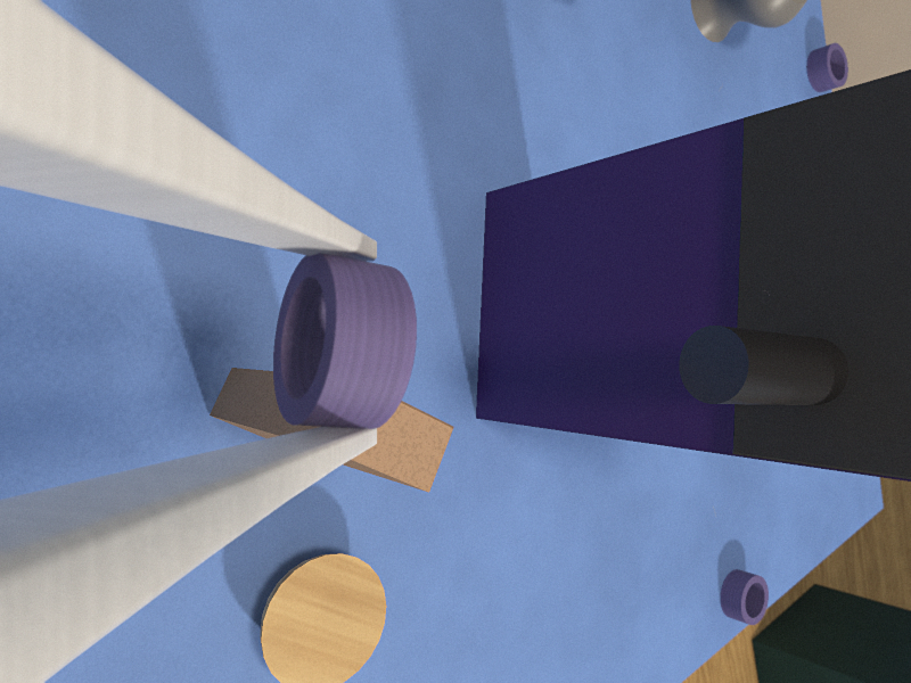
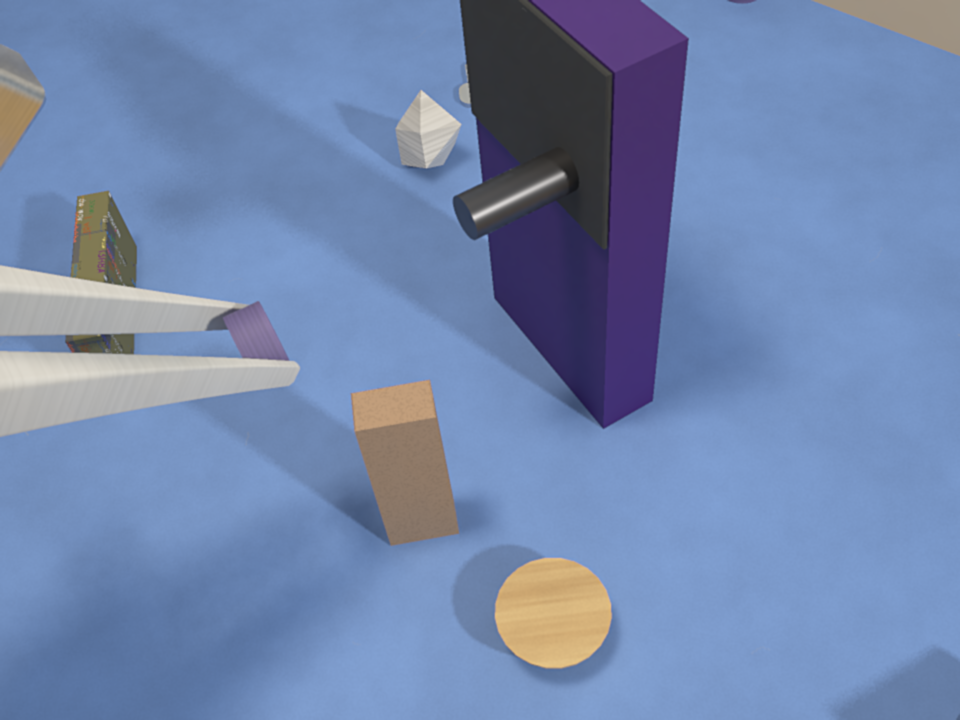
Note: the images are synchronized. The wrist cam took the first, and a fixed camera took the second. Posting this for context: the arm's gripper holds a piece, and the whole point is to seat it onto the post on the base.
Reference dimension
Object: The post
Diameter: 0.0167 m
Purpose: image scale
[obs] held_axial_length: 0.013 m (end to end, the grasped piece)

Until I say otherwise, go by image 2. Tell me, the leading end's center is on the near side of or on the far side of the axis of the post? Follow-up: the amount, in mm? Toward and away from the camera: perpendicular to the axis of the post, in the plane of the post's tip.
far side, 8.3 mm

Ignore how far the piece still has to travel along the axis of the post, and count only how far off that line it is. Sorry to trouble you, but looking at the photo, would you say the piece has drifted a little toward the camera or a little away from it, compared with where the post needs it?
away

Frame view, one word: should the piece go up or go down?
up

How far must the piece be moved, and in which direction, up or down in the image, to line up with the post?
8.0 mm up

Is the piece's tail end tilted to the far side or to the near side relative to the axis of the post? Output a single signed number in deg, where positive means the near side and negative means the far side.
-5

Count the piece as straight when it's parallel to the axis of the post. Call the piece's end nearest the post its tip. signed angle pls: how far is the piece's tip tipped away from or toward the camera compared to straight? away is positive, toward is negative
-5°
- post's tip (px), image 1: [712, 364]
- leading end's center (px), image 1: [377, 347]
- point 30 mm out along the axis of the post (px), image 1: [616, 358]
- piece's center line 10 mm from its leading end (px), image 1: [319, 340]
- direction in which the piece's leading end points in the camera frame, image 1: [0.84, 0.12, 0.53]
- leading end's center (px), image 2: [277, 336]
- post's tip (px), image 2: [464, 218]
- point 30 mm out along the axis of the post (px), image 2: [388, 255]
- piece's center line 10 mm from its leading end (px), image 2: [249, 350]
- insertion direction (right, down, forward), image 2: [0.85, -0.45, 0.26]
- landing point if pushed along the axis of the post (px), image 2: [468, 242]
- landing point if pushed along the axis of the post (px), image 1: [667, 365]

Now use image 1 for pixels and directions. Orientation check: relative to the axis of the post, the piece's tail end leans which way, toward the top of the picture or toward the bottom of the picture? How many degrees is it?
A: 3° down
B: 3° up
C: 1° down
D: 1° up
B

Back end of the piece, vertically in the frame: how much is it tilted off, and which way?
3°, up
